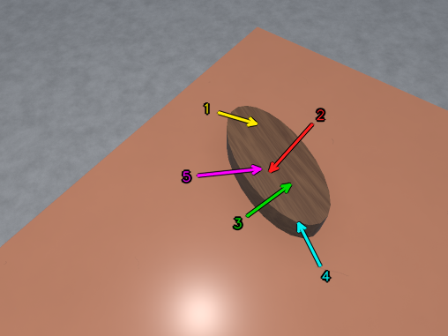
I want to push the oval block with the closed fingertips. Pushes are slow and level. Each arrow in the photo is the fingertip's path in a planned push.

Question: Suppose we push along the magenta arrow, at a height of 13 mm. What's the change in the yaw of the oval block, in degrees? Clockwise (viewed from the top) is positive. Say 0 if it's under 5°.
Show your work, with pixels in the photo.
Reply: The push goes from (198, 175) to (259, 169).
In the photo, it goes mostly right.
The center of mass is at (272, 166).
The push's line passes through the center of mass.
Pushing right, through the center of mass, slides it with almost no turn.
Answer: 0
